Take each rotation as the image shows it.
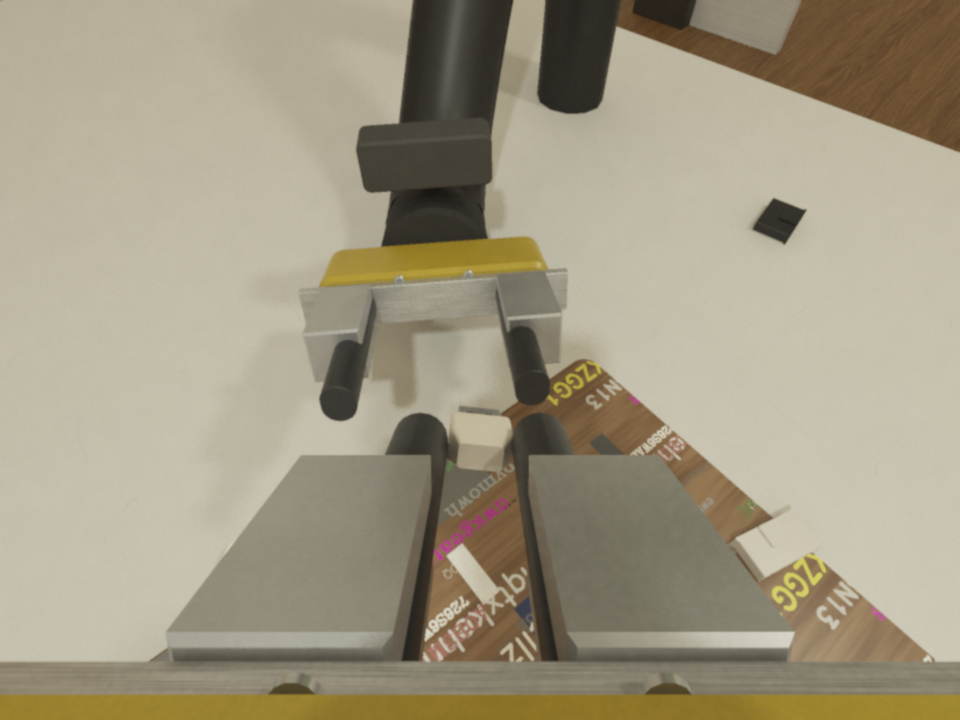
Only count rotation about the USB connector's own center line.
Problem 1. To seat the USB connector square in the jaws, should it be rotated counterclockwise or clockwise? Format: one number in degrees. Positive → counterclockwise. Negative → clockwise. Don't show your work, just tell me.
+7
